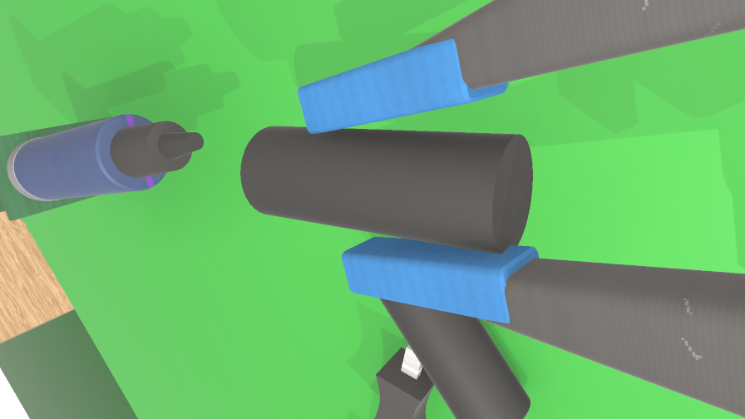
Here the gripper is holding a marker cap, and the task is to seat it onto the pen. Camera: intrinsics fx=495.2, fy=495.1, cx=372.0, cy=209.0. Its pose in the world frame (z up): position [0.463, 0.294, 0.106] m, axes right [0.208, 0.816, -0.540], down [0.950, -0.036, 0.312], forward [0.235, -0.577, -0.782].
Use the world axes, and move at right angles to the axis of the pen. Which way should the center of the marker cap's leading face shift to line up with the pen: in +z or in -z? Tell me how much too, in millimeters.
5.4 mm -z
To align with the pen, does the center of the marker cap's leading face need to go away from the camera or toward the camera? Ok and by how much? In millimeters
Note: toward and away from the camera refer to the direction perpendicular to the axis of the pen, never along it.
4.4 mm away
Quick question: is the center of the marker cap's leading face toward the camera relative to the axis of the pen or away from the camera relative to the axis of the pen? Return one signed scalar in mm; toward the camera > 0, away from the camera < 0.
4.4
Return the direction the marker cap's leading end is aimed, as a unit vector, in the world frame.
[-0.16, -0.99, -0.02]
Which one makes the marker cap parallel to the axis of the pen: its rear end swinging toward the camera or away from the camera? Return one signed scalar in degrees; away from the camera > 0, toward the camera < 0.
0
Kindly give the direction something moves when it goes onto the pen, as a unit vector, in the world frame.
[0.00, -1.00, 0.00]
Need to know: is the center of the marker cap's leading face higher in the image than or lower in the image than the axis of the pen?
lower
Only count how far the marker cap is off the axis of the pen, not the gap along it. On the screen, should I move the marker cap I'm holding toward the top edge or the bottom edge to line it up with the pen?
top
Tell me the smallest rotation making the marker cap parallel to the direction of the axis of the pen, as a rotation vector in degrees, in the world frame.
[-1, 0, 9]
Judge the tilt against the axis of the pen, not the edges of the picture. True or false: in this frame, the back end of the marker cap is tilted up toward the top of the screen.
False
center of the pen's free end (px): (196, 141)
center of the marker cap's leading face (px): (273, 170)
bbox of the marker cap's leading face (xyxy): [239, 126, 303, 214]
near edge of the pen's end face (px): (188, 141)
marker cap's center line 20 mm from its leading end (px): (352, 179)
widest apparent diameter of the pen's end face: 18 px
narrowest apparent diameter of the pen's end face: 15 px
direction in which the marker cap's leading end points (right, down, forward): [-0.83, -0.12, 0.55]
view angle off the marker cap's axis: 45 deg
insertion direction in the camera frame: [-0.82, 0.04, 0.58]
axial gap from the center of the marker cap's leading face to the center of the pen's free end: 29.1 mm
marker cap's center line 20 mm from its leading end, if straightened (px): (351, 162)
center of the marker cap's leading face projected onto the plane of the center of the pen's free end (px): (188, 180)
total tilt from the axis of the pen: 9 deg
